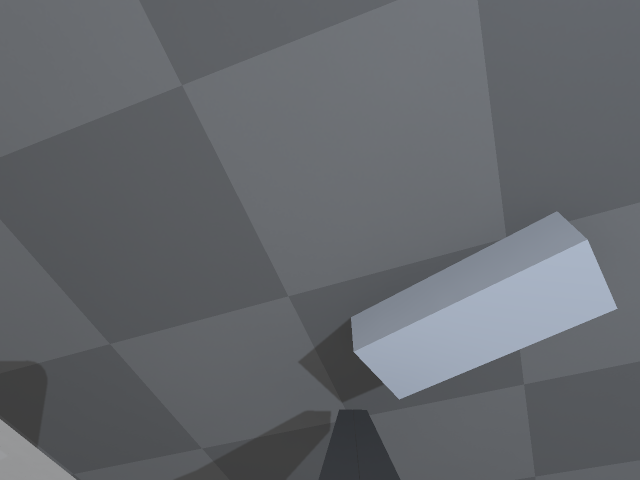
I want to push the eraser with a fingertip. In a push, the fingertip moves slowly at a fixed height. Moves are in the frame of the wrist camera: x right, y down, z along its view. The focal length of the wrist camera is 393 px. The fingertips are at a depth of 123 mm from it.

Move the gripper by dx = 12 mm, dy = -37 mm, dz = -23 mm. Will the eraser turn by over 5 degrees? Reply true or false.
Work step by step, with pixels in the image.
The push goes from (351, 418) to (407, 313).
In the image, it goes mostly up.
The center of mass is at (471, 313). Projected to the push's height, it's at (473, 318).
The push's line passes left of the center of mass.
Pushing up, left of the center of mass, turns it clockwise.
Answer: true

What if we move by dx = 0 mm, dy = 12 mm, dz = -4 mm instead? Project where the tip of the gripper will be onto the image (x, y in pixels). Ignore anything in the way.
(352, 463)
